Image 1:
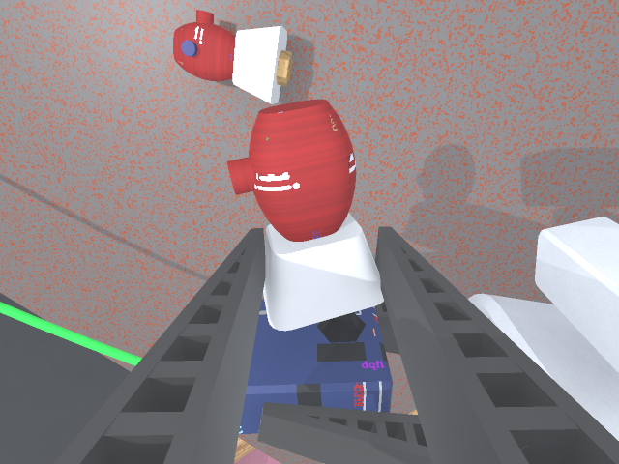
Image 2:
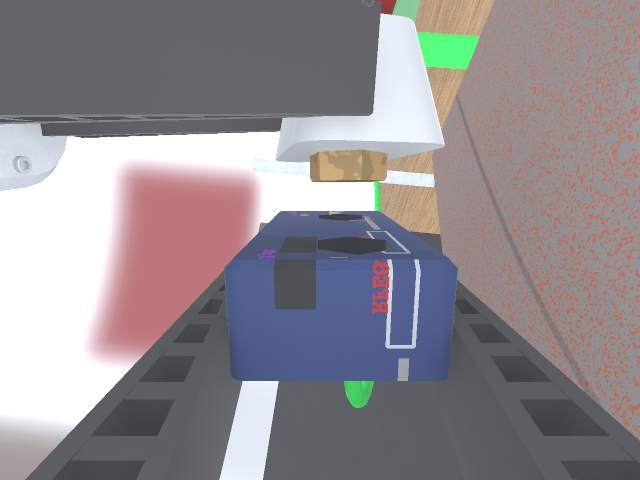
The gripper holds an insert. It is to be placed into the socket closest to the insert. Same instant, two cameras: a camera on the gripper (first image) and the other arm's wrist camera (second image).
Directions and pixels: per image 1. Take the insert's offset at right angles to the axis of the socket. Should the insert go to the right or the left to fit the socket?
It should go to the right.
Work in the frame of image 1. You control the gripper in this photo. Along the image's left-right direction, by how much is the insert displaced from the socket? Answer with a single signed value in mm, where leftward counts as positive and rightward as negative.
+7 mm
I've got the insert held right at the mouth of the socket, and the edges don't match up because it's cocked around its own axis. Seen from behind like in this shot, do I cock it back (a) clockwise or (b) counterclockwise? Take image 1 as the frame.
a
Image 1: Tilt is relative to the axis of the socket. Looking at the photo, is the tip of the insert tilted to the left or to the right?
To the right.
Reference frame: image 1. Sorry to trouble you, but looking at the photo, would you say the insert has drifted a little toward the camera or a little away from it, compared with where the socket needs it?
toward
